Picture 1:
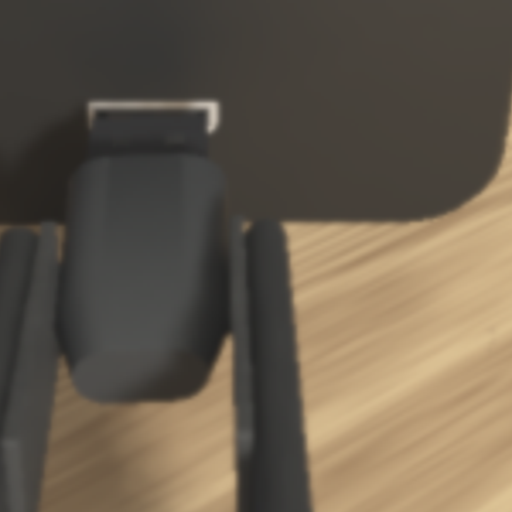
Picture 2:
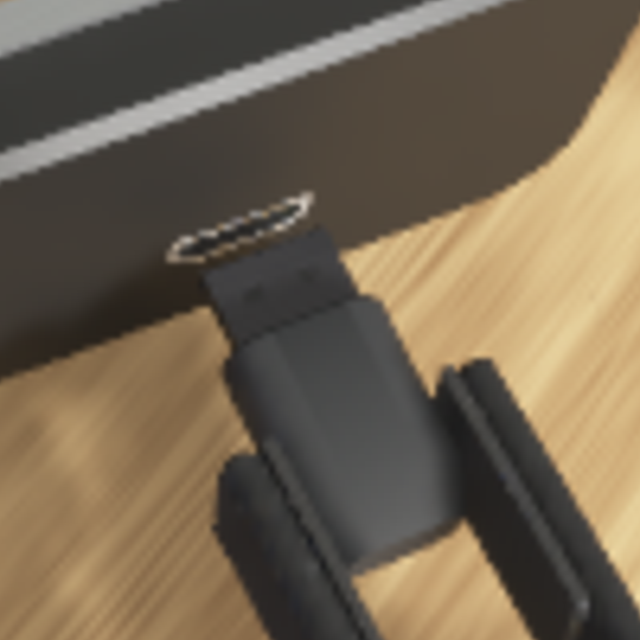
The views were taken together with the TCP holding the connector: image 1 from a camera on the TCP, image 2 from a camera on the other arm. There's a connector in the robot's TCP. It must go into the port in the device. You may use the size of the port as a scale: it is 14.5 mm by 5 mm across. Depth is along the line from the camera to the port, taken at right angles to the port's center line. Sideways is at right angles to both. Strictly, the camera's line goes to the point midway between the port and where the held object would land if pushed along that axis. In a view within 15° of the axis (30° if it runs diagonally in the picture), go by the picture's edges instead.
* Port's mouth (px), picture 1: [152, 122]
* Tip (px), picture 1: [150, 128]
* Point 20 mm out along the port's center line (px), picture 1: [147, 250]
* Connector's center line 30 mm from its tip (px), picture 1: [142, 344]
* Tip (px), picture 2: [260, 257]
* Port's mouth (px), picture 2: [237, 232]
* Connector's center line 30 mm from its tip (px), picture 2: [388, 515]
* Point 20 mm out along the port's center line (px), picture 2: [321, 400]
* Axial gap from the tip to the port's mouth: 4.5 mm
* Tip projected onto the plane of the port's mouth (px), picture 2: [241, 219]
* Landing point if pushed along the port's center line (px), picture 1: [151, 102]
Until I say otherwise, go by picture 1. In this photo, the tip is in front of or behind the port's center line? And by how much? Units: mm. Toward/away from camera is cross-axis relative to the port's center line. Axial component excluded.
In front, 3.2 mm
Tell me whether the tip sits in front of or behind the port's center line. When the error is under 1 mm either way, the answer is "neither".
In front
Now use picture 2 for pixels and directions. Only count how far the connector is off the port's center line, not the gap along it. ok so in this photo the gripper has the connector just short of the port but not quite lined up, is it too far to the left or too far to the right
too far to the right
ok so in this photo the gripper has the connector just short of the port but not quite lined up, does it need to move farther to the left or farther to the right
farther to the left
